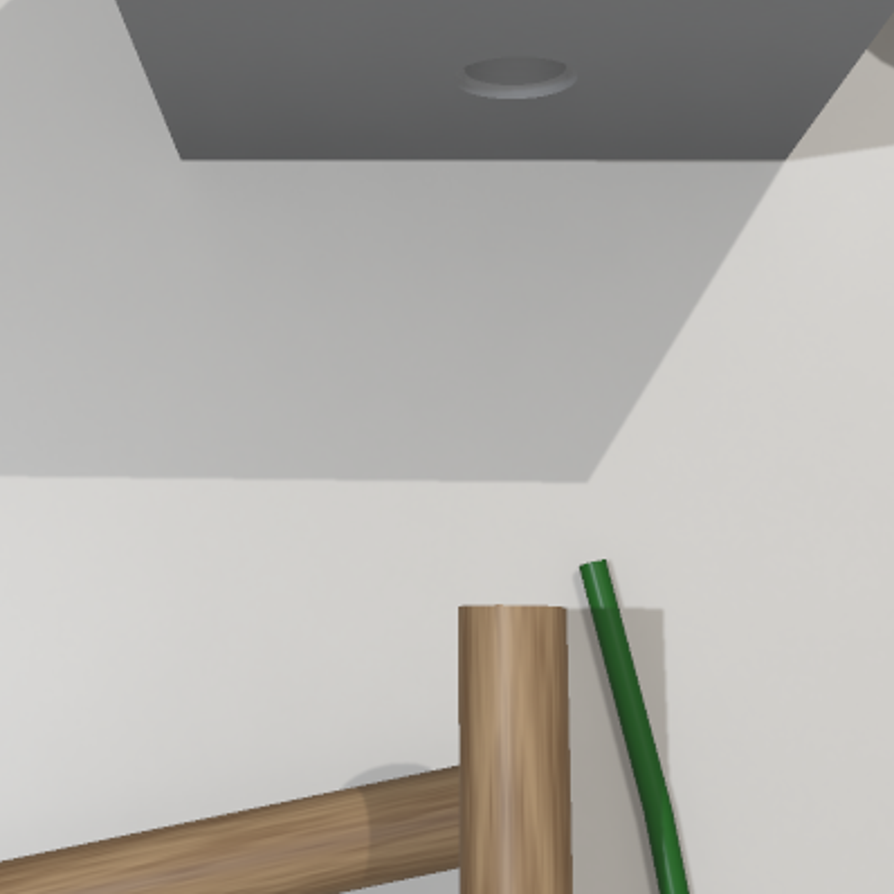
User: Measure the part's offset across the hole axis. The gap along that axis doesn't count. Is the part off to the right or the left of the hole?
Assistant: It's off to the left.
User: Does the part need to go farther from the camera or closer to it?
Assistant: Farther from the camera, by 3.1 mm.
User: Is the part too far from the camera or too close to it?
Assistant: Too close to the camera, by 3.1 mm.
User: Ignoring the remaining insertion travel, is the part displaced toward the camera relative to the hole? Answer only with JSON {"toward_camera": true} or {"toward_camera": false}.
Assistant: {"toward_camera": true}
